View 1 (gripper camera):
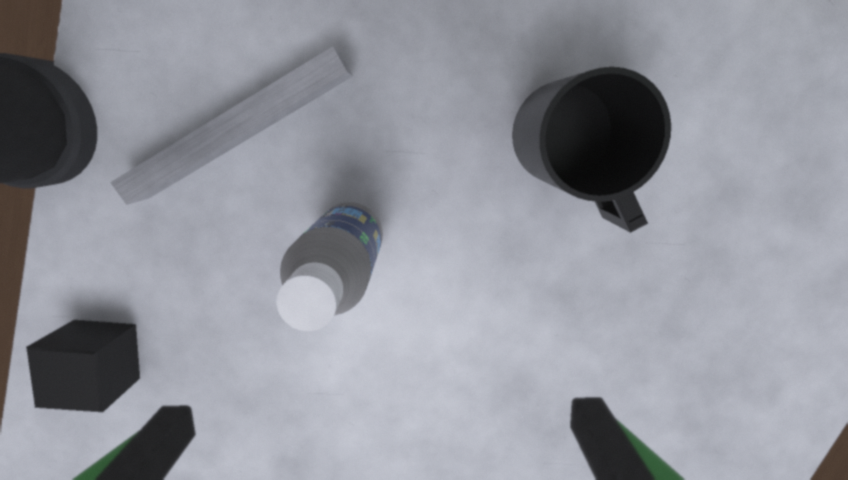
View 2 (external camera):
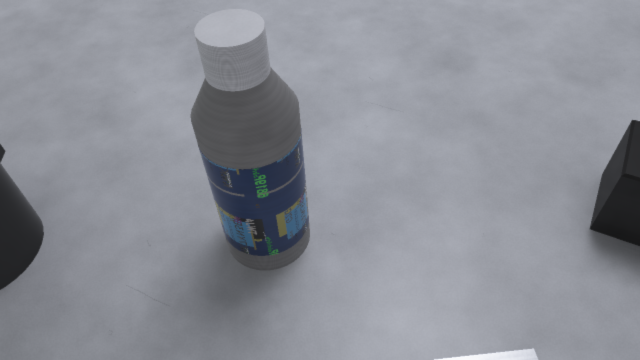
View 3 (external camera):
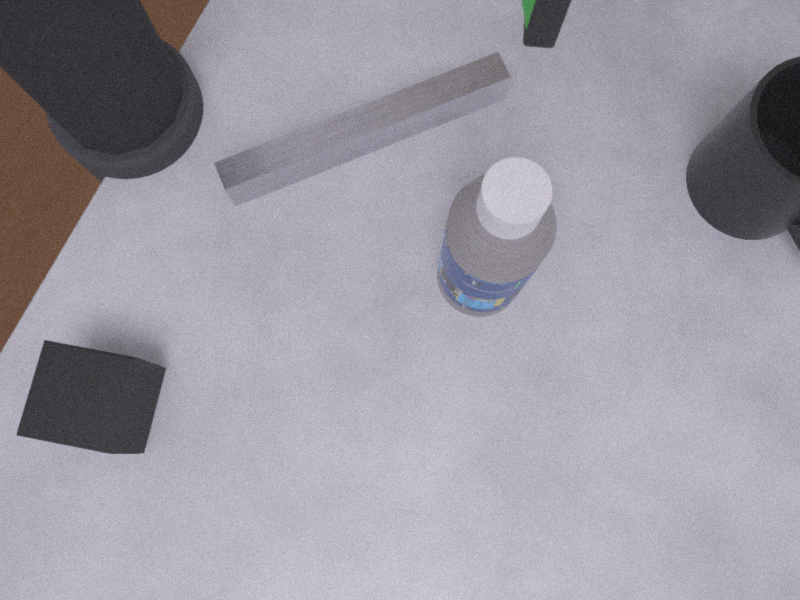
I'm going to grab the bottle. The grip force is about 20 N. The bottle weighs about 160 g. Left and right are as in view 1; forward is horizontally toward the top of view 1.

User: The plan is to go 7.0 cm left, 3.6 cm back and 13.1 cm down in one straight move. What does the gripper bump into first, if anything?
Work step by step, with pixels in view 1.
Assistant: Path of the gripper's tip: (382, 416) to (278, 328)
Height above the table: 23.7 cm to 10.6 cm
Nothing is in the way.
Answer: Nothing
